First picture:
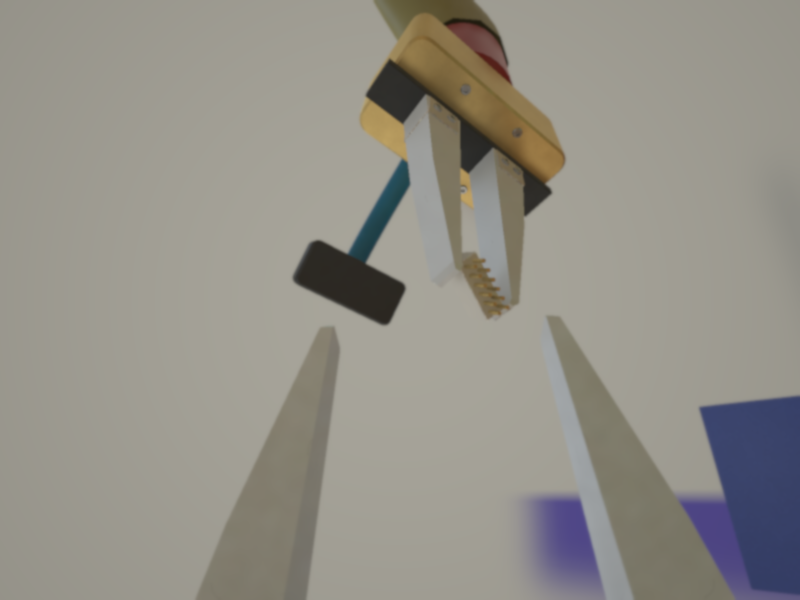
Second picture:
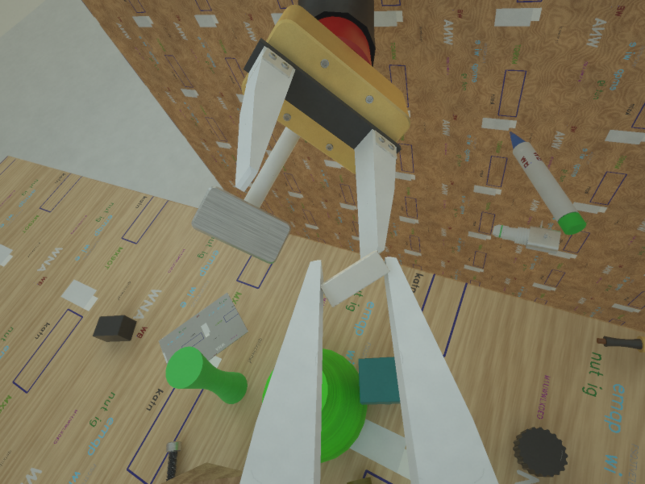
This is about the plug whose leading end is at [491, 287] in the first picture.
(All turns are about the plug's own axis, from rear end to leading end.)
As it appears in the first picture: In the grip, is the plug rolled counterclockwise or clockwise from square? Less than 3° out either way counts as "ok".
Clockwise
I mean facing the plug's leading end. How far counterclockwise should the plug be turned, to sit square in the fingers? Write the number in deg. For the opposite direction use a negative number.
30
